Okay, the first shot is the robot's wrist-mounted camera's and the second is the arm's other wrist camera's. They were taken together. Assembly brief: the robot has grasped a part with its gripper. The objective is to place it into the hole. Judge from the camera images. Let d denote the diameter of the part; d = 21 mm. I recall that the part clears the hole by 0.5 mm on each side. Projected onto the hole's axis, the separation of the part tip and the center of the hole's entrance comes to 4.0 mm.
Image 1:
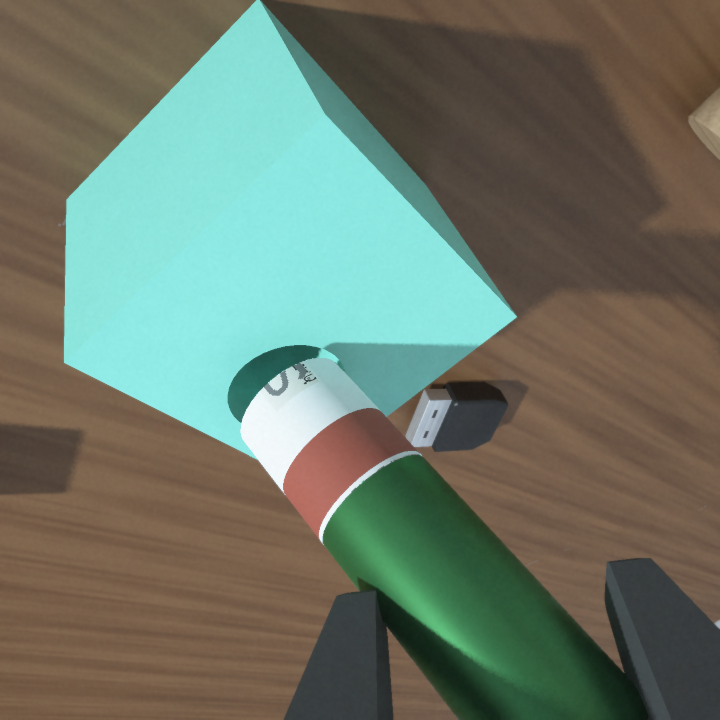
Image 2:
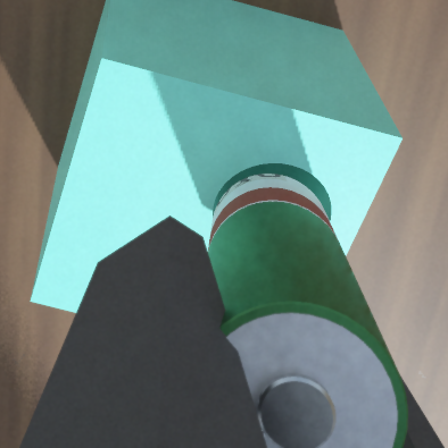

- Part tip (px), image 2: (269, 230)
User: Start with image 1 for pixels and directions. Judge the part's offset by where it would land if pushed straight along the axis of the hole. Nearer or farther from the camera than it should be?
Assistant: nearer
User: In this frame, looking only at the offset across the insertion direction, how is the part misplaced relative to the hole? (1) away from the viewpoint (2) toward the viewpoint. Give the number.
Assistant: 2
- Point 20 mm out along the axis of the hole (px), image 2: (287, 285)
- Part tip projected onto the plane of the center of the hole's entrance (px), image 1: (286, 386)
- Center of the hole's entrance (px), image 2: (271, 213)
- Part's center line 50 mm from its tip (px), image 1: (489, 636)
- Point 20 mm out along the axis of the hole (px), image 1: (314, 477)
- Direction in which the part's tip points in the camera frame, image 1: [-0.61, -0.64, 0.48]
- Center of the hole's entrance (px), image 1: (288, 391)
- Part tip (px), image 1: (291, 402)
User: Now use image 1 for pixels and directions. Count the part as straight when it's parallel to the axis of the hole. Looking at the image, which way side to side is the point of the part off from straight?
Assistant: Left
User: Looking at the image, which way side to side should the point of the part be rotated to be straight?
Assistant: Right
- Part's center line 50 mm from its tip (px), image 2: (284, 332)
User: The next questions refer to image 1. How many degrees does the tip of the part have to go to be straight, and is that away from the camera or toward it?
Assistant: 10.9°, away from the camera
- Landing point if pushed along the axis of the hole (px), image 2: (267, 217)
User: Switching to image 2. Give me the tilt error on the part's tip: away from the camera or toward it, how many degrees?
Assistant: Away from the camera, 23.0°
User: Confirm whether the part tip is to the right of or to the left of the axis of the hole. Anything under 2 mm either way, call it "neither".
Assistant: neither
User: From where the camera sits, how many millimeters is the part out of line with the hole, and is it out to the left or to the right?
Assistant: 1.0 mm, to the left
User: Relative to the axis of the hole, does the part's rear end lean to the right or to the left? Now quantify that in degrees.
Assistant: Left, 0.8°
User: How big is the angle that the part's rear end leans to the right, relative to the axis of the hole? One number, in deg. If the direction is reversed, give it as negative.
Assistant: -0.8
